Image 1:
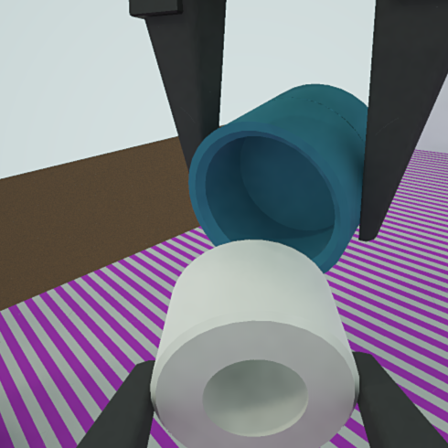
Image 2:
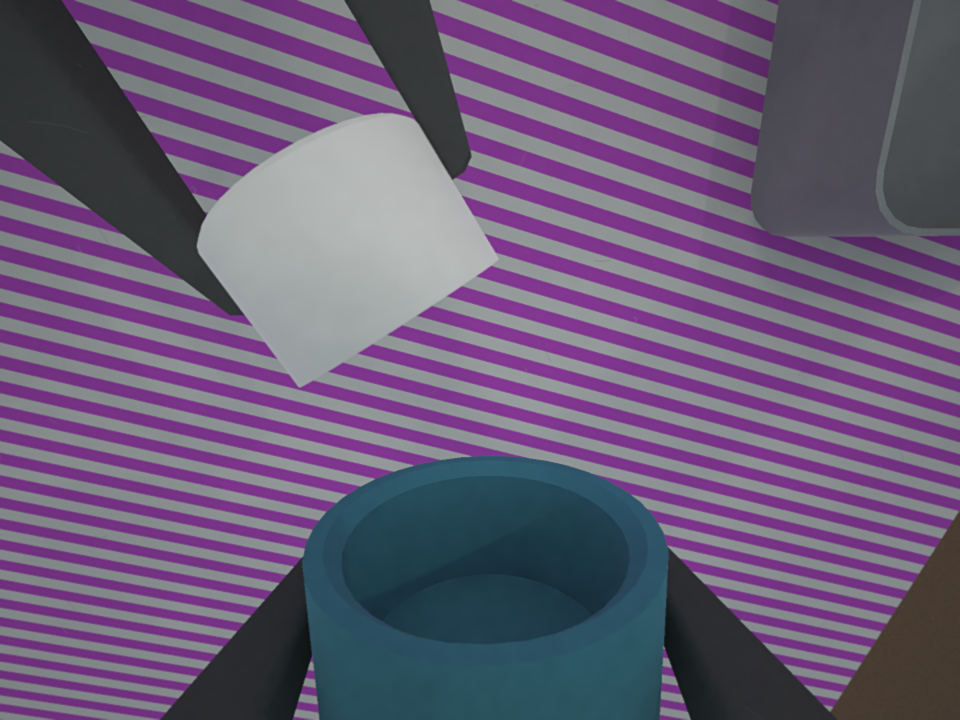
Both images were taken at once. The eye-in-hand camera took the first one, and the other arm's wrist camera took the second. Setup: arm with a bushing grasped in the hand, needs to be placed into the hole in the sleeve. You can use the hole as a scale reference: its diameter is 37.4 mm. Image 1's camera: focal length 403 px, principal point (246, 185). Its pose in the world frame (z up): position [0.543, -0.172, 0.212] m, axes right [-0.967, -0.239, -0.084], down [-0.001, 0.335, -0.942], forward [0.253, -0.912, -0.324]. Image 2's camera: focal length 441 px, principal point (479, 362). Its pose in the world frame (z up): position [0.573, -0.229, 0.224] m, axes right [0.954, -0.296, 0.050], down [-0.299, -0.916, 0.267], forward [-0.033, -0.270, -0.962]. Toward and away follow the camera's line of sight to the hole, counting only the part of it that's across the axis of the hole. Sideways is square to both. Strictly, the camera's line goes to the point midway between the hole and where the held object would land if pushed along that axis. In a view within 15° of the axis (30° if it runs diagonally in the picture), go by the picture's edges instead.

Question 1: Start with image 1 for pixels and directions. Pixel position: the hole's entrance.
(261, 208)
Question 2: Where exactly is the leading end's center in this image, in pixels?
(251, 310)
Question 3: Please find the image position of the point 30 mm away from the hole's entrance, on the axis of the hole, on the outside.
(192, 277)
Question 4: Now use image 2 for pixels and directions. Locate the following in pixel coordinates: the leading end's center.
(401, 320)
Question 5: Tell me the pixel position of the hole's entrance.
(484, 521)
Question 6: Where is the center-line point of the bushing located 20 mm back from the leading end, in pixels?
(315, 192)
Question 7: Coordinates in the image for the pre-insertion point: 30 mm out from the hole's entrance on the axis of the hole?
(478, 296)
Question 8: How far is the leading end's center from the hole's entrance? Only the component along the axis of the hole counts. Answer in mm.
26.7 mm
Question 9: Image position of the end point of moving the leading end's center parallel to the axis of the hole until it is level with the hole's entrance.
(411, 497)
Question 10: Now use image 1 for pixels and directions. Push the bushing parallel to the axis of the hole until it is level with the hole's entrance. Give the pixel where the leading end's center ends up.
(302, 241)
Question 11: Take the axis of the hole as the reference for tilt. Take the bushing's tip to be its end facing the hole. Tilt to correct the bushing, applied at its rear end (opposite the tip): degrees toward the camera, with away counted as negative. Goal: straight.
-22°
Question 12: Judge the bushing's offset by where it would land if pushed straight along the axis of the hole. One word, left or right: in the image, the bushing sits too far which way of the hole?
right
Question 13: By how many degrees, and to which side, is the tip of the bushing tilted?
22° to the left
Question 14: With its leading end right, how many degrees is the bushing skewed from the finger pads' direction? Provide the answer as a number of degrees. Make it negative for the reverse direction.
0
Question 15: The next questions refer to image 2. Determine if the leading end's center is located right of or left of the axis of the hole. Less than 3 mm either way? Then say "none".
left
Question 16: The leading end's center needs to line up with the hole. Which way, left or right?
right
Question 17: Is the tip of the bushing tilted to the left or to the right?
The tip is tilted to the right.
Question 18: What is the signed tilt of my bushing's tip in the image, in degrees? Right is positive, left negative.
30°
